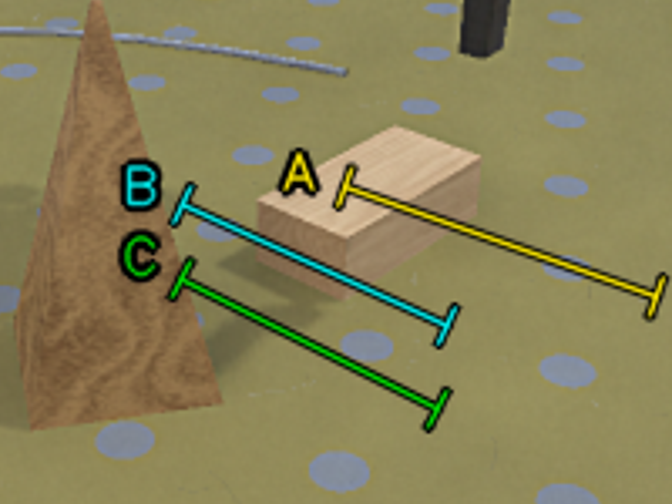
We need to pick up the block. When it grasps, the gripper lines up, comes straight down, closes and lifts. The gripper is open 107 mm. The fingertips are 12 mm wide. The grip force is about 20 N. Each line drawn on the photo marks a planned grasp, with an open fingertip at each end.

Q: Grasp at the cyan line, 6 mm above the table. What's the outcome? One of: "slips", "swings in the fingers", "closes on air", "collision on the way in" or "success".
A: success
